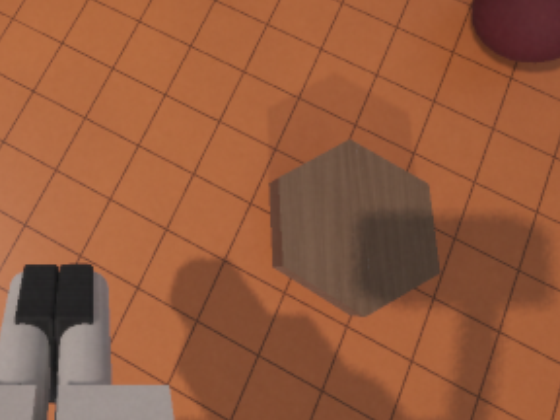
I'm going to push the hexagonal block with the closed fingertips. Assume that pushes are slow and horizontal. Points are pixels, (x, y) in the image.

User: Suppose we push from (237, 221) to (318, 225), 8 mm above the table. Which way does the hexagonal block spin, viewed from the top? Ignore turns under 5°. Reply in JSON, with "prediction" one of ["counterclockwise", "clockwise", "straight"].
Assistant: {"prediction": "straight"}
